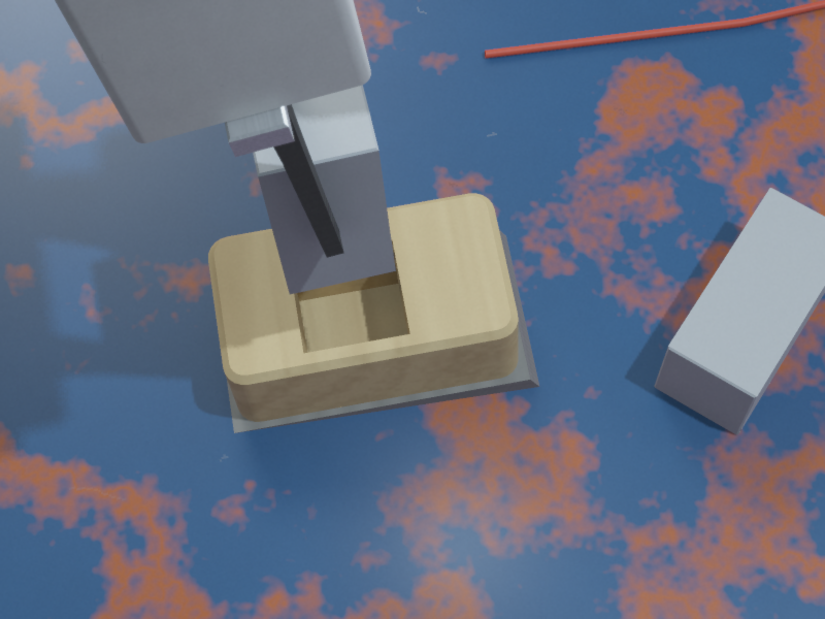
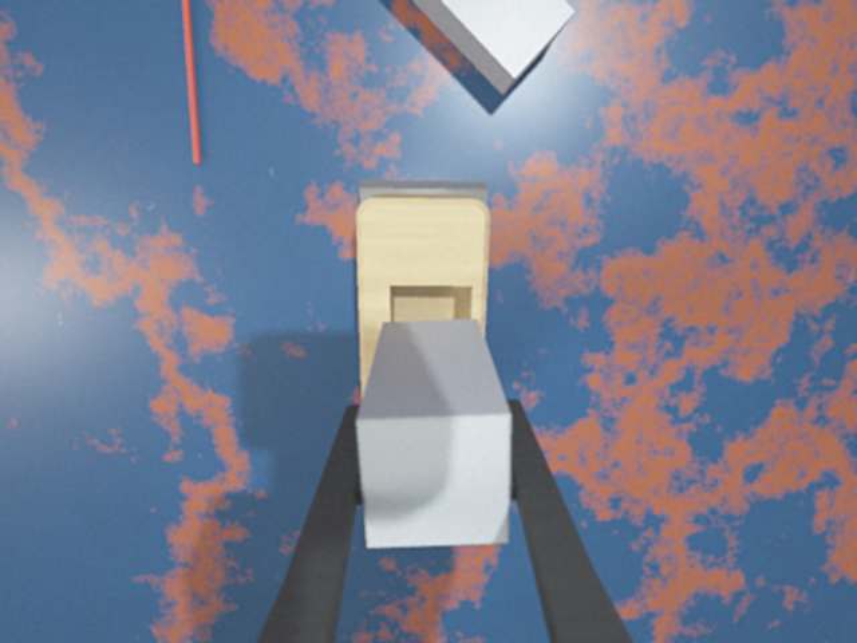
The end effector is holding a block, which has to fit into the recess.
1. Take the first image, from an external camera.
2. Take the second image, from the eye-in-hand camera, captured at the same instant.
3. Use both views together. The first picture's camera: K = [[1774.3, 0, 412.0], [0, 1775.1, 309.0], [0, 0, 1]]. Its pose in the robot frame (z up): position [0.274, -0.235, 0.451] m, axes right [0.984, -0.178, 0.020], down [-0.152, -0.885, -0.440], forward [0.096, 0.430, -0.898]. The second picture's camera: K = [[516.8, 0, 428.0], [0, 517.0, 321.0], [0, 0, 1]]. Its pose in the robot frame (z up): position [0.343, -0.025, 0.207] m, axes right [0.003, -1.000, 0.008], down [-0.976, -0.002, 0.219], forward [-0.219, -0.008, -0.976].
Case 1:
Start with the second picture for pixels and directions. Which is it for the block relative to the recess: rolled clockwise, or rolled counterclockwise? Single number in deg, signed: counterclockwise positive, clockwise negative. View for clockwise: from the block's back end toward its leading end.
3
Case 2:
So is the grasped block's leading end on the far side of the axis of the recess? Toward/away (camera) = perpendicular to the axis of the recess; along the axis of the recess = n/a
yes
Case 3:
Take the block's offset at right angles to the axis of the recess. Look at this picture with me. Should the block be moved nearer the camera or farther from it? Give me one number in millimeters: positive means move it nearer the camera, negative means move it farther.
+1.1 mm
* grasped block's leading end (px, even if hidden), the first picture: (332, 237)
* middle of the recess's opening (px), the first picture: (348, 295)
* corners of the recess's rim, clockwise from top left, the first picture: (288, 258), (392, 239), (410, 334), (303, 353)
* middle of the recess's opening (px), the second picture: (430, 324)
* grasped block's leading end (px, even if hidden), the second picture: (431, 363)
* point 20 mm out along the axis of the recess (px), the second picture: (431, 344)
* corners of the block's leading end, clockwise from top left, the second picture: (384, 322), (475, 319), (476, 402), (390, 405)
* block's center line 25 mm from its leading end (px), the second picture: (433, 402)
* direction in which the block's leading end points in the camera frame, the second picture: [-0.01, -0.29, 0.96]
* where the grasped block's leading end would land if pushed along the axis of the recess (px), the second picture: (430, 328)
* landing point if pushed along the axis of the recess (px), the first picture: (344, 296)
